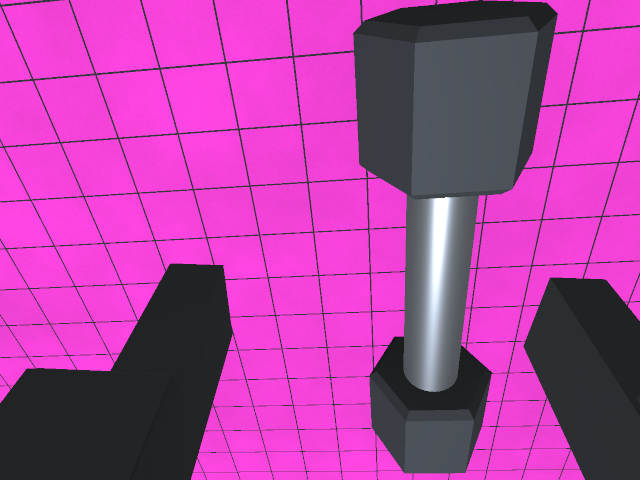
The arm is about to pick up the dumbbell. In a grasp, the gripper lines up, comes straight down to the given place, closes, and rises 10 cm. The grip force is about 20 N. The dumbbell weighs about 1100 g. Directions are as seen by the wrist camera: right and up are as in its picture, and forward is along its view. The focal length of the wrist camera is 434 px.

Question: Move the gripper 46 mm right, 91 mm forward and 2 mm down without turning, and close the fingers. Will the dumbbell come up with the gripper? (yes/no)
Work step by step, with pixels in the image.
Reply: Open fingertips: (388, 275) and (538, 280)
Their height above the table: 18 mm
Way in: clear.
The fingers overlap it by 18 mm from their tips.
Width at the pads: 24 mm
Once gripped, the pads press on it head-on.
Weight: about 1100 g
Center of mass: (435, 284), 1 mm horizontally from the middle of where it's gripped
The pads can hold that.
Answer: yes
